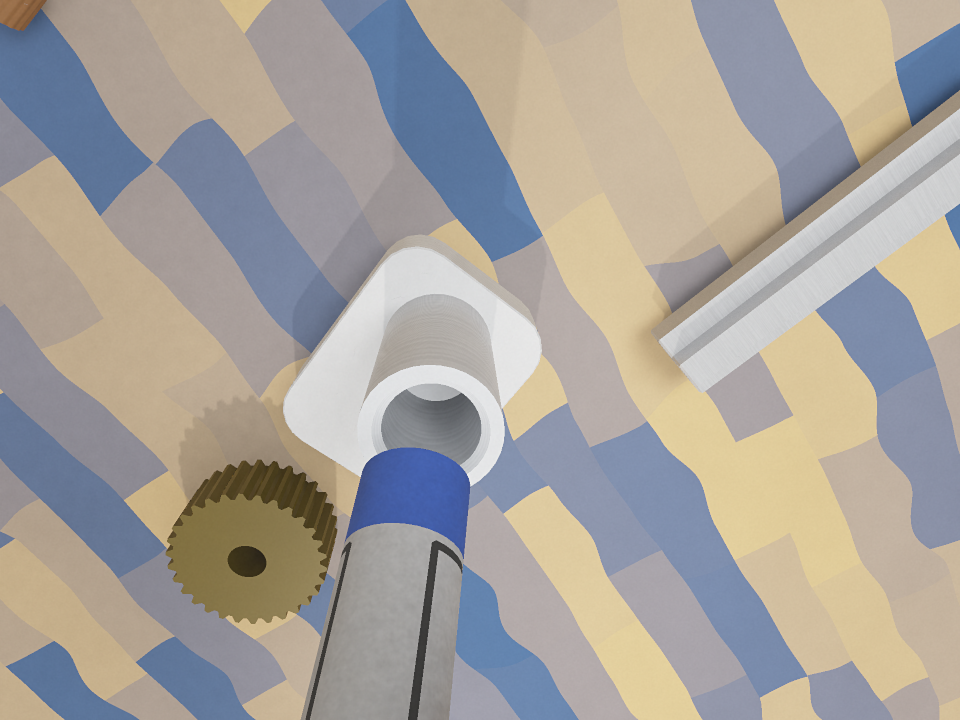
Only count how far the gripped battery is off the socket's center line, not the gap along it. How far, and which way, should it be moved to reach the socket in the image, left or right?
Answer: 2.0 mm right
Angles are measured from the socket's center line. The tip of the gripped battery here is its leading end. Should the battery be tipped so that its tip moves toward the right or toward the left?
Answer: Its tip should move toward the left.
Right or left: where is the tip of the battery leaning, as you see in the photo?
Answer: right
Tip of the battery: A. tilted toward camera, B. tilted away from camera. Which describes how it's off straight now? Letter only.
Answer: A
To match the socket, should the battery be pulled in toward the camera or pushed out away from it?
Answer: Pushed out
